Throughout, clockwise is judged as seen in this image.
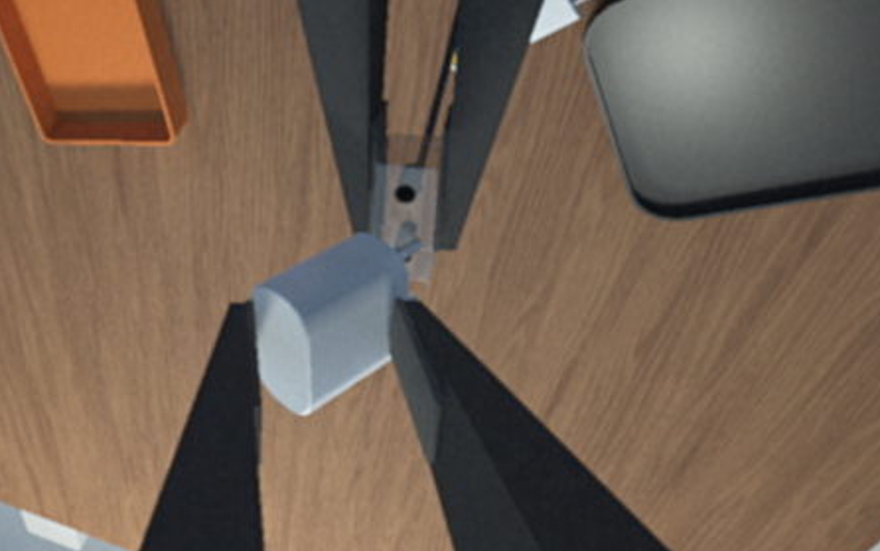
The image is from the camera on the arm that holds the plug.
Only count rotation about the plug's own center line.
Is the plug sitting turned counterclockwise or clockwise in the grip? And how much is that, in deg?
Counterclockwise, 7°
